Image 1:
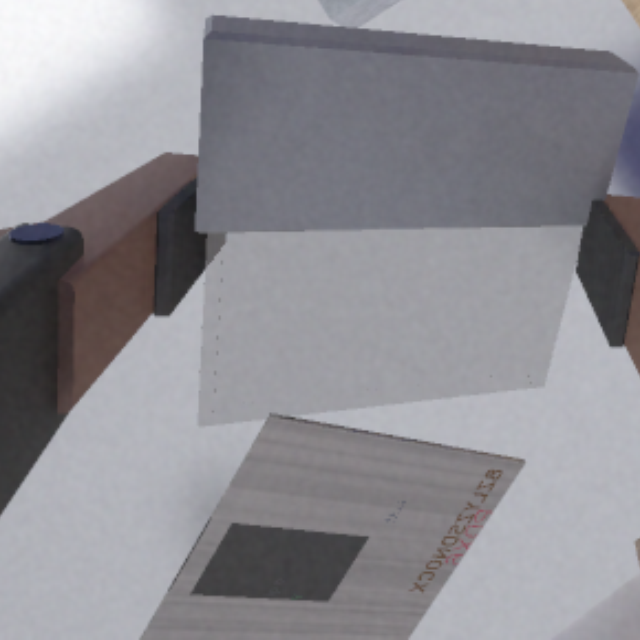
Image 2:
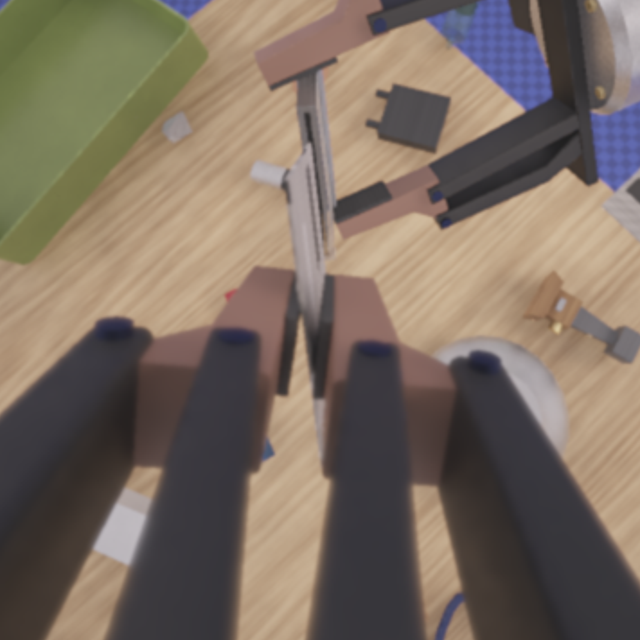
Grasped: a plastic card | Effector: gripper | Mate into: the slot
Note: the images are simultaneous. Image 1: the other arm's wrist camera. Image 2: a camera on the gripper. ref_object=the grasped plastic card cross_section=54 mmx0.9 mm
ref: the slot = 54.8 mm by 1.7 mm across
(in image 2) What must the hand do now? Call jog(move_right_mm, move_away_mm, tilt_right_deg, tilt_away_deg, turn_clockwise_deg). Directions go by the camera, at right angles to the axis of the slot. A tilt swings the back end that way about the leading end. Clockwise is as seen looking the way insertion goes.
jog(-0.5, -6.6, 2, 21, 0)

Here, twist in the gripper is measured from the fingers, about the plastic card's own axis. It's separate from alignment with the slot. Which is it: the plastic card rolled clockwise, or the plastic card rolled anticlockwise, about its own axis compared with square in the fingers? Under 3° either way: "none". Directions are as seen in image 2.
Anticlockwise

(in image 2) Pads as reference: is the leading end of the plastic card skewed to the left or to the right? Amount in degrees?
0°
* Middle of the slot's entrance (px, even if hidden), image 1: (383, 393)
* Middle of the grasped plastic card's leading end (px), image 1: (411, 439)
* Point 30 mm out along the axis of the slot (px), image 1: (363, 519)
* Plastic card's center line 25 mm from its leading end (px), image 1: (347, 540)
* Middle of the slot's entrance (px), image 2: (317, 190)
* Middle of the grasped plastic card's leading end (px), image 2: (319, 227)
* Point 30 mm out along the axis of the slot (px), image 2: (317, 242)
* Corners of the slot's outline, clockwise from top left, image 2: (304, 115), (310, 115), (328, 254), (323, 255)
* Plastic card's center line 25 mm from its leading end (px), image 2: (316, 246)
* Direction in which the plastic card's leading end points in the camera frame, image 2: [-0.09, -0.21, 0.97]
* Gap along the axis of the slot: 12 mm
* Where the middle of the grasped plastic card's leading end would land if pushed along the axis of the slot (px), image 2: (319, 207)
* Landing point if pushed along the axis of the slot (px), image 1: (420, 388)

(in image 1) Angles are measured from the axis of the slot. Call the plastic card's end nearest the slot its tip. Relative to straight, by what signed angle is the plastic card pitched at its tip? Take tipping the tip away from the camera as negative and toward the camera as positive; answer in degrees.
-8°

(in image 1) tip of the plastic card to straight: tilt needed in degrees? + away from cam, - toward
-8°

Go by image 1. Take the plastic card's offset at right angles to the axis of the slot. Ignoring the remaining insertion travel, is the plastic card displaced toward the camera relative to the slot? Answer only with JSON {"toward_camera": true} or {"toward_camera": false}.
{"toward_camera": false}
